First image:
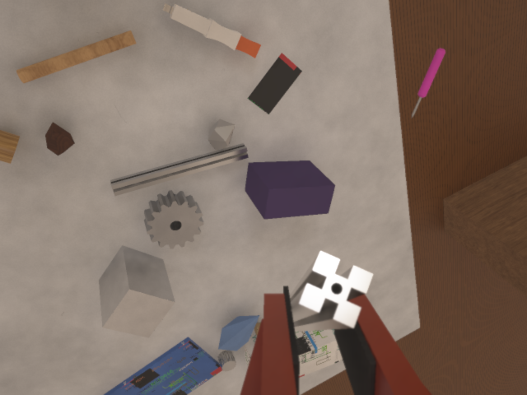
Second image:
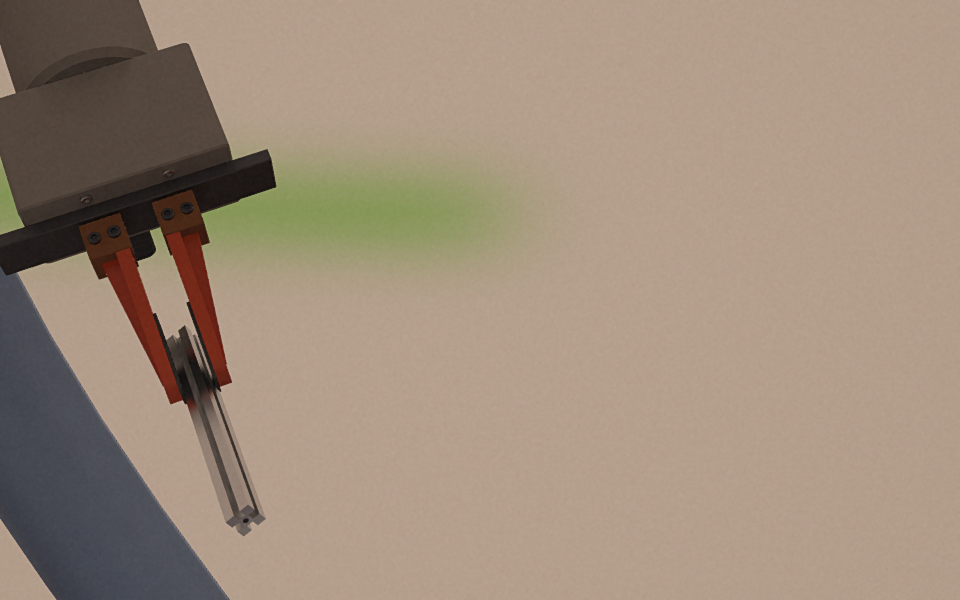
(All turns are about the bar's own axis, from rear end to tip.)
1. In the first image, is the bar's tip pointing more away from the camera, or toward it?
away
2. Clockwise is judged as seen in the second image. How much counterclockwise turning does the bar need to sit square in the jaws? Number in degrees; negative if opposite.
-24
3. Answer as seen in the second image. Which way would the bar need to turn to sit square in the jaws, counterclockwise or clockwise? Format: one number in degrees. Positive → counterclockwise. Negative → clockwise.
-24
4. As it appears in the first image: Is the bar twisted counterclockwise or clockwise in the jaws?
clockwise
